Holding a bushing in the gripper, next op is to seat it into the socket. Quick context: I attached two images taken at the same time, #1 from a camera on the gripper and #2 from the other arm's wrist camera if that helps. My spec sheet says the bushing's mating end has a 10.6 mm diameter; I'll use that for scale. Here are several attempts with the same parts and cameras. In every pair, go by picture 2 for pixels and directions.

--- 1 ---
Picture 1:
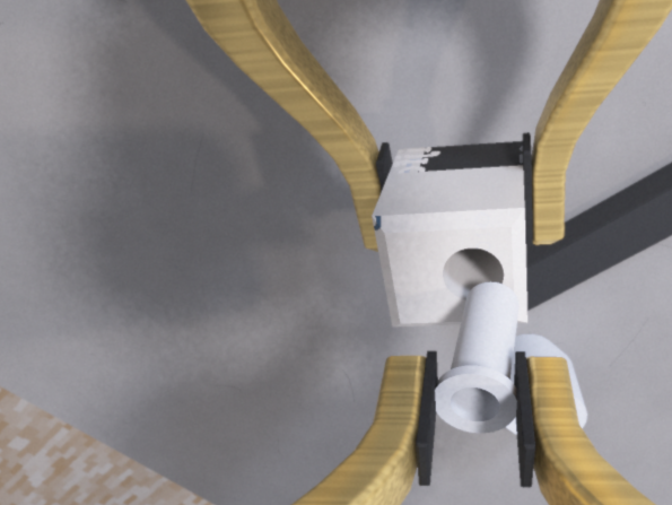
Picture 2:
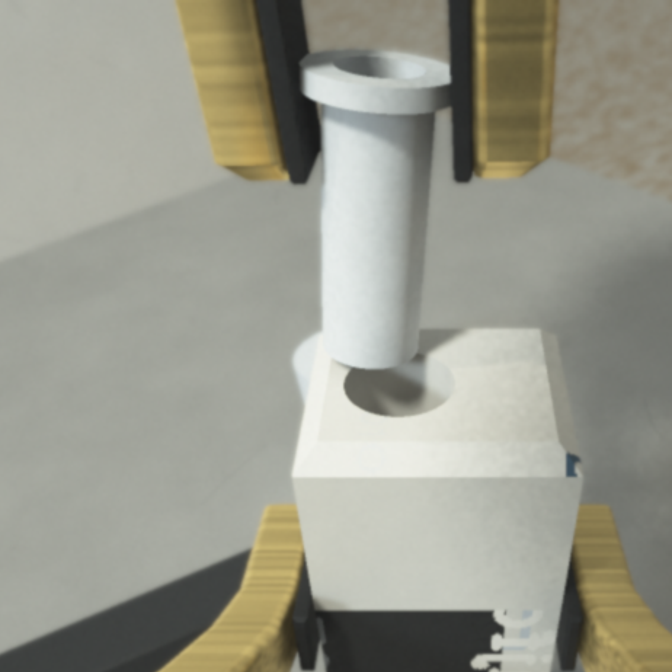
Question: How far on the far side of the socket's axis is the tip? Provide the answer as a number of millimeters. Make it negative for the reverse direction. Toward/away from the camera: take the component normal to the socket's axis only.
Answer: +6.5
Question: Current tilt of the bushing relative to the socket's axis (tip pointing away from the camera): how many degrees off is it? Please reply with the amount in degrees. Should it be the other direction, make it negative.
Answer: -4
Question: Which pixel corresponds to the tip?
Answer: (370, 344)
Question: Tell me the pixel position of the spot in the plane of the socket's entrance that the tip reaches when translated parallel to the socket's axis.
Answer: (371, 350)

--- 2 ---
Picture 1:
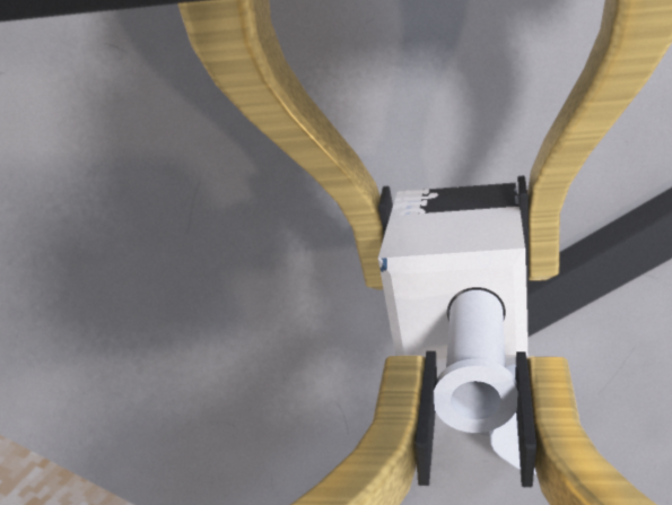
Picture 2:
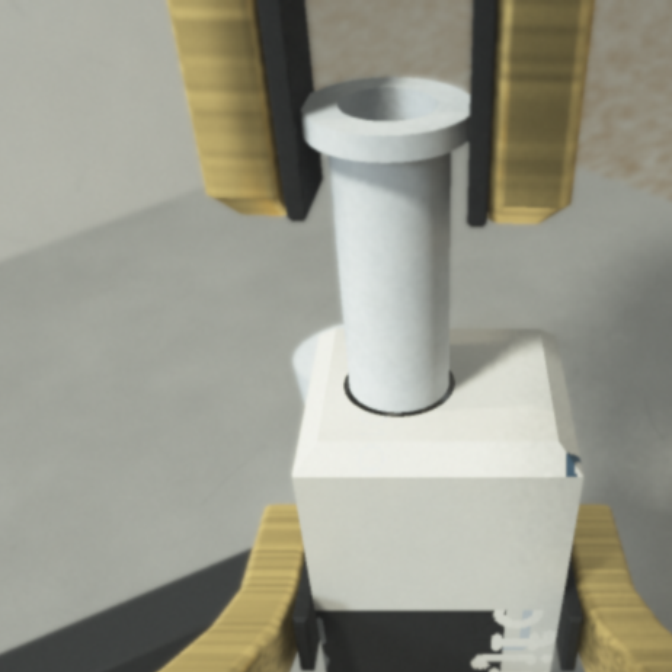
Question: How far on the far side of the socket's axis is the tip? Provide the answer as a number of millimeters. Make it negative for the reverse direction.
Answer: 0.0
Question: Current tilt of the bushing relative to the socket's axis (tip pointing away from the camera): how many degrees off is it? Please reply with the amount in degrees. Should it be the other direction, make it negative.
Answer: 0
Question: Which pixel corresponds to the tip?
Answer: (399, 381)
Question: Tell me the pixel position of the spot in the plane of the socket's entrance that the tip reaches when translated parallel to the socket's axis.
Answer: (399, 383)

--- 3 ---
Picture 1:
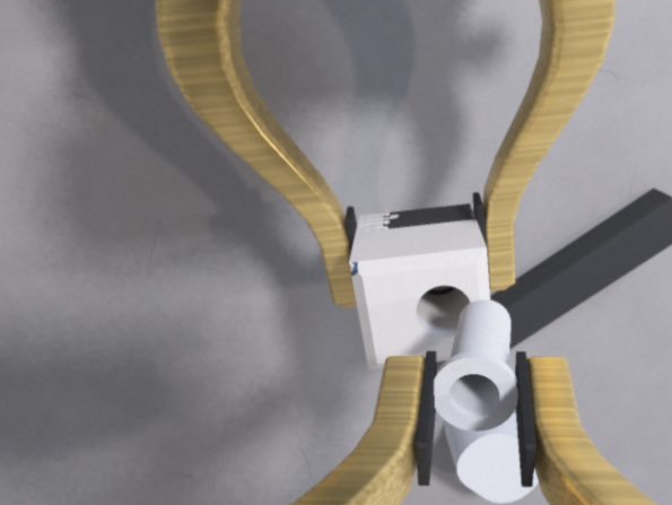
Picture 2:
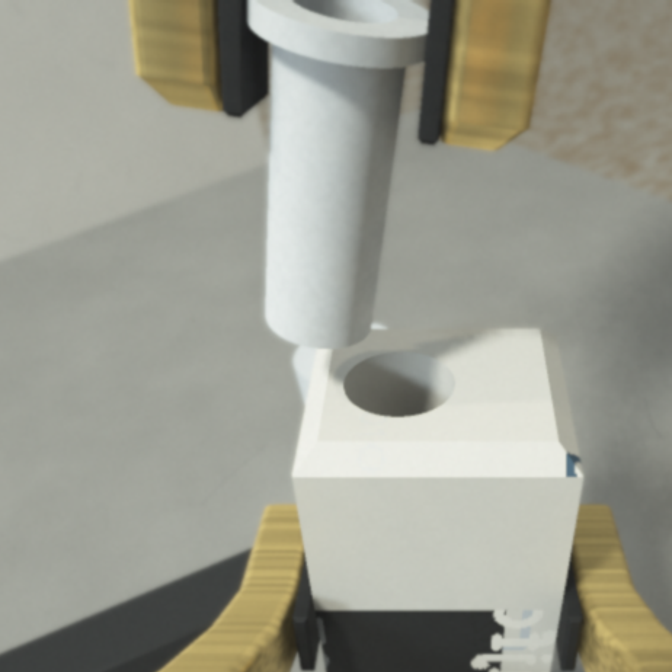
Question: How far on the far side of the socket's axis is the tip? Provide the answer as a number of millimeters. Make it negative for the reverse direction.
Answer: +1.2
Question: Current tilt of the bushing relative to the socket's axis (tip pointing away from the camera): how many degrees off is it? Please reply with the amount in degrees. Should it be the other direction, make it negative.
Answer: +2
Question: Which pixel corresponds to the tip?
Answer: (319, 318)
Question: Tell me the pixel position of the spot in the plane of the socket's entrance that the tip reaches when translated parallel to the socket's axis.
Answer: (326, 381)

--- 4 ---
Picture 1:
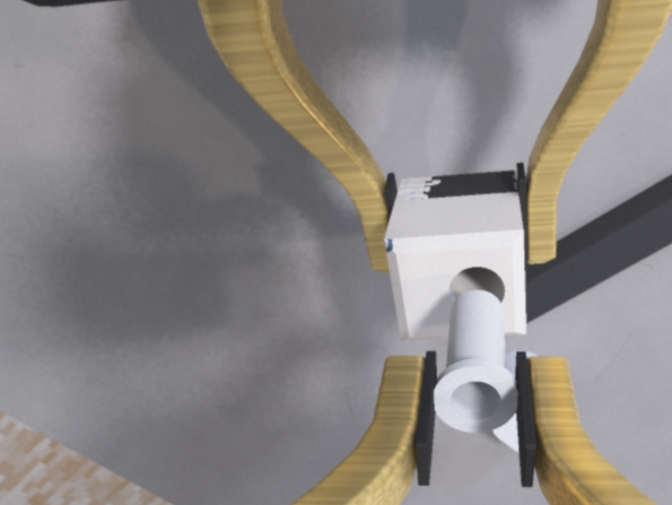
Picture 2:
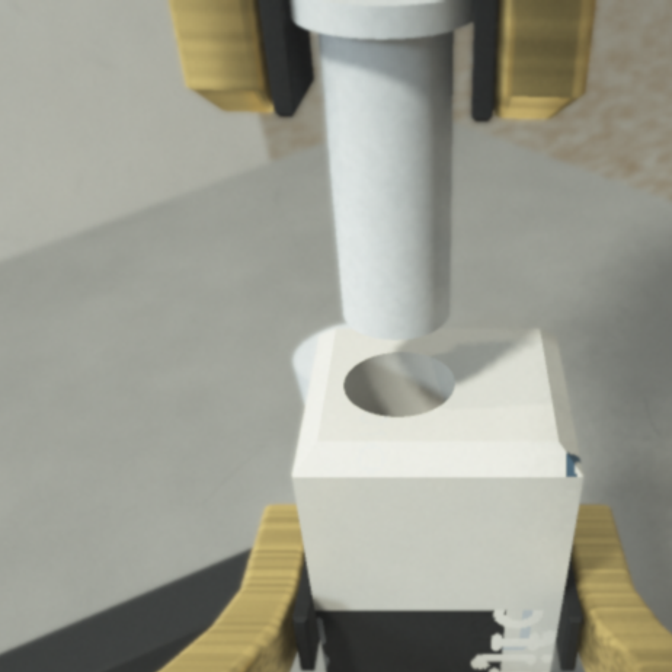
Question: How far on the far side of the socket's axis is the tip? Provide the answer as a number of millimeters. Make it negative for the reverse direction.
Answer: 0.0
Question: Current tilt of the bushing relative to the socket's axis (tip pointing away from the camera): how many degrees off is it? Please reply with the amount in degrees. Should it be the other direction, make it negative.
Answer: 0
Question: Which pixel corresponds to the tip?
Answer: (396, 311)
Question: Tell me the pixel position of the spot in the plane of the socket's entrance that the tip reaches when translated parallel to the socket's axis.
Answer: (399, 382)

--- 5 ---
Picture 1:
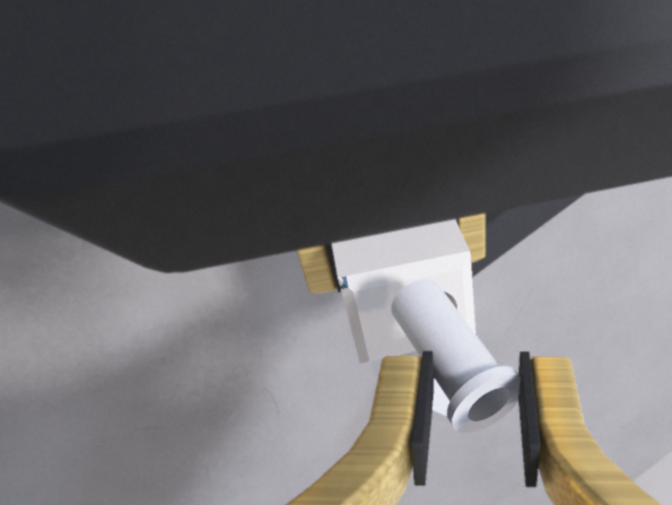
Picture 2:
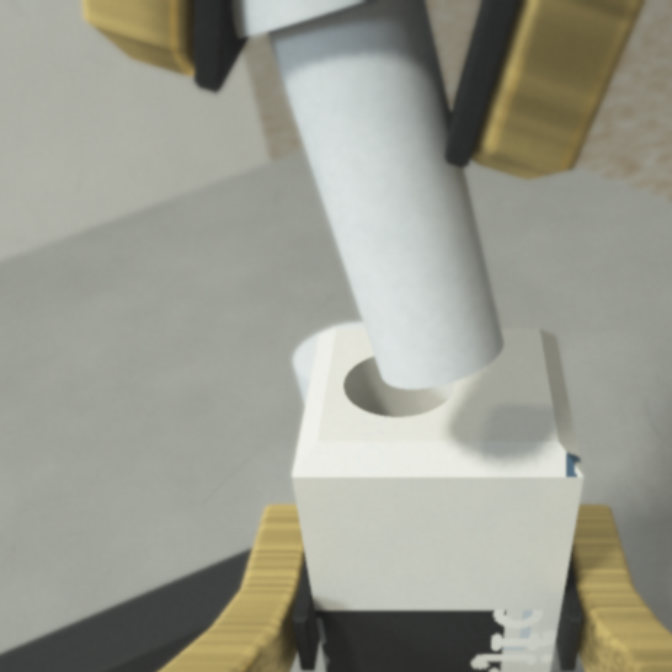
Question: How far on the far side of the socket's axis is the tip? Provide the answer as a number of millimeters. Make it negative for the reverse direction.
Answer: -14.2
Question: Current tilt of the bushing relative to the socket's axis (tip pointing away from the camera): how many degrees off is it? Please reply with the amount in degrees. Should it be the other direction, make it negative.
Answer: -9
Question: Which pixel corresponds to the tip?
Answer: (441, 356)
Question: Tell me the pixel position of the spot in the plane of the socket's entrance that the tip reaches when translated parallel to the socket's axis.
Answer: (441, 470)
